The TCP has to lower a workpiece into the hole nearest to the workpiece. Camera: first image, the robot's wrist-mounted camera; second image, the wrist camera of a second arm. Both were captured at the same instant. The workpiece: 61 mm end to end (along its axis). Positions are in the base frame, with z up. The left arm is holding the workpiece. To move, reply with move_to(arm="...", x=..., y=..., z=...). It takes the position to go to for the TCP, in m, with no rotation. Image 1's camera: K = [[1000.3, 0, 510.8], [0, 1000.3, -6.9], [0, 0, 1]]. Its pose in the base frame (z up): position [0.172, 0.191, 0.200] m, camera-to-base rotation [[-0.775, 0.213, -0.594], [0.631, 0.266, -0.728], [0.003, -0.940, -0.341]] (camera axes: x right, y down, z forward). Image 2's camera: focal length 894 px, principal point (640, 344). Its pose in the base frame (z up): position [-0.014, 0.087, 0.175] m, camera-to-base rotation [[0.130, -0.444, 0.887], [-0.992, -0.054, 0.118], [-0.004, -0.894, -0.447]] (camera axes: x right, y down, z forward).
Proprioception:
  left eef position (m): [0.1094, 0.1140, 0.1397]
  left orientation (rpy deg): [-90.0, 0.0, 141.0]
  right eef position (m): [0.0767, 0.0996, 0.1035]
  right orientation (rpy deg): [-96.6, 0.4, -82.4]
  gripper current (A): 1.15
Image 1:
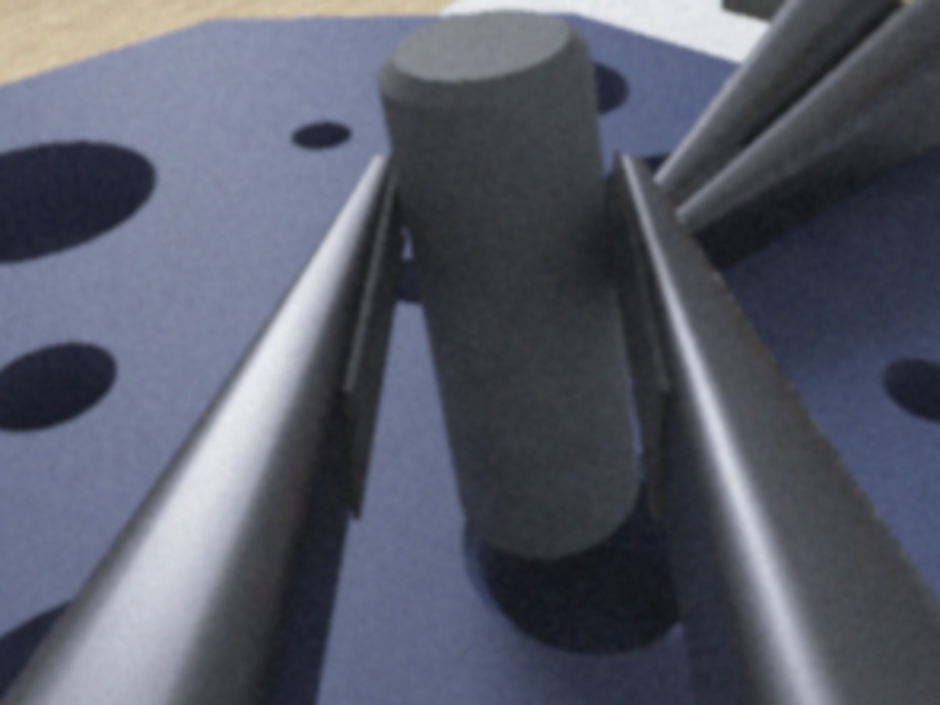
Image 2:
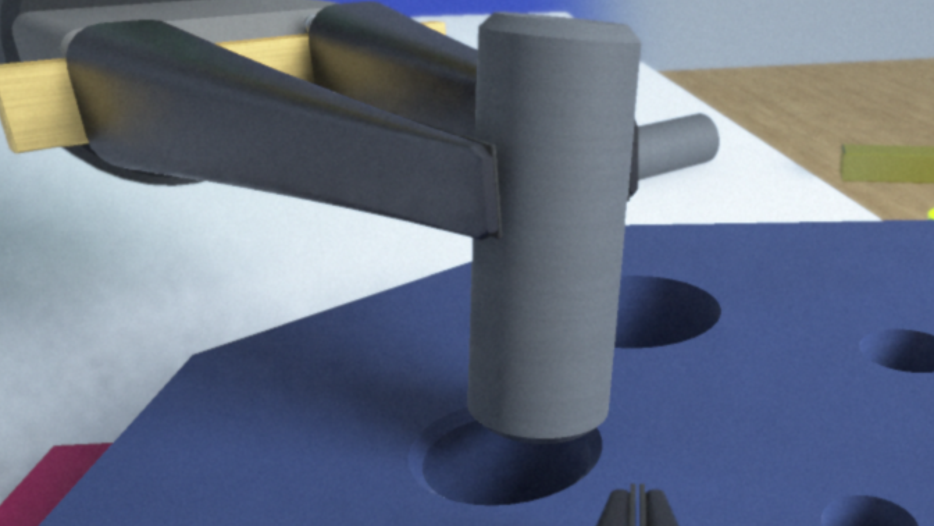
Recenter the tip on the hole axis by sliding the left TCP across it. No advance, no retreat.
move_to(arm="left", x=0.1073, y=0.1190, z=0.1397)
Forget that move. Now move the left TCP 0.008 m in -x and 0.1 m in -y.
move_to(arm="left", x=0.1014, y=0.0140, z=0.1397)
